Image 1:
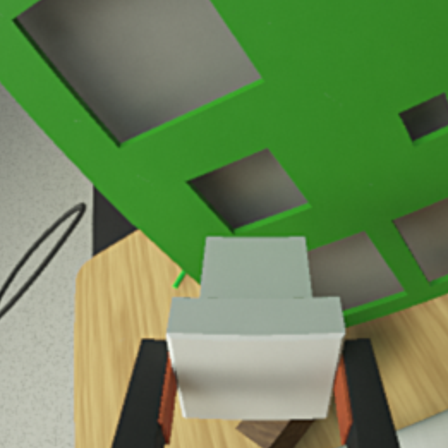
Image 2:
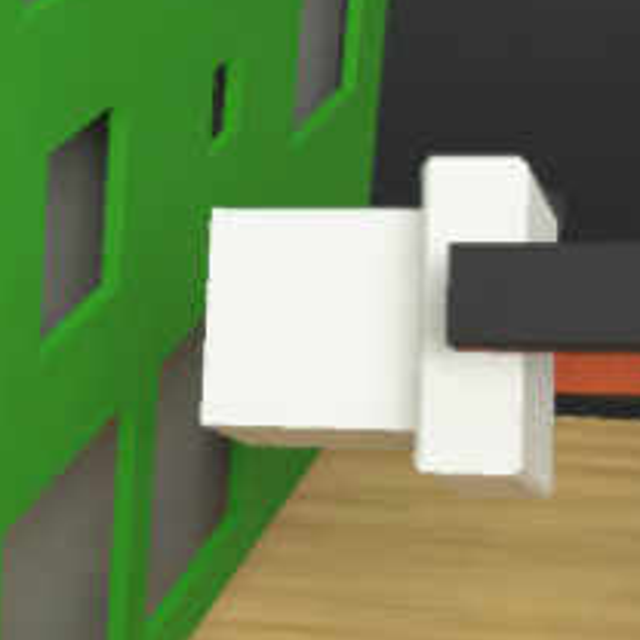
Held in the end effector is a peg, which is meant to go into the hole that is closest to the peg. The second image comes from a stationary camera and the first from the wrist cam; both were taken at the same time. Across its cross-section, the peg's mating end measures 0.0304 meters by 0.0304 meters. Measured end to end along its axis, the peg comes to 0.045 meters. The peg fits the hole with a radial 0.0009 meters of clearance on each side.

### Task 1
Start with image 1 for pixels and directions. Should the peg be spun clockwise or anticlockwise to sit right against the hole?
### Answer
anticlockwise
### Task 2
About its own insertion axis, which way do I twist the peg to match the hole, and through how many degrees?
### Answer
Counterclockwise, through 30 degrees.
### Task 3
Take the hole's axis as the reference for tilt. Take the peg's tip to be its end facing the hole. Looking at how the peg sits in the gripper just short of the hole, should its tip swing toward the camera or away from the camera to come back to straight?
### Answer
Its tip should swing 10° toward the camera.
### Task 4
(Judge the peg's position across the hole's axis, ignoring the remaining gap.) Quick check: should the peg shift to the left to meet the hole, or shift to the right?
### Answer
It should shift to the left.
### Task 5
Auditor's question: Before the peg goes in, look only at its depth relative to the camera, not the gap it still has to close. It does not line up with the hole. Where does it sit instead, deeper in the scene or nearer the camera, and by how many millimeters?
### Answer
Deeper in the scene, 11.2 mm
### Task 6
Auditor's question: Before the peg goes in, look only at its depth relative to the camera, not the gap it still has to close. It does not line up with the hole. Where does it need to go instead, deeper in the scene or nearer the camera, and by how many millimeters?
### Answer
Nearer the camera, 11.2 mm
